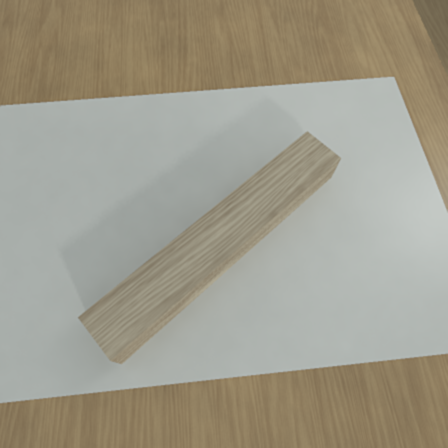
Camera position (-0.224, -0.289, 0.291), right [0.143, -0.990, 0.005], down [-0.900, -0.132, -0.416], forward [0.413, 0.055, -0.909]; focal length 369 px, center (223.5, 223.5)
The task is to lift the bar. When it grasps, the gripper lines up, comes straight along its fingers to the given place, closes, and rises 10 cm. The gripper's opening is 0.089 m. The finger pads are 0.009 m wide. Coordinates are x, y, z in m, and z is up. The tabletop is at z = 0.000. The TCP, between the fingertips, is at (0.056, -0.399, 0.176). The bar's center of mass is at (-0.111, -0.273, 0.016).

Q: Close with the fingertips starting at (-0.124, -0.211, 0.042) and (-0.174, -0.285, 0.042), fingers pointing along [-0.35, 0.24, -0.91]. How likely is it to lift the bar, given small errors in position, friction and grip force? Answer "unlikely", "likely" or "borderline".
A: unlikely
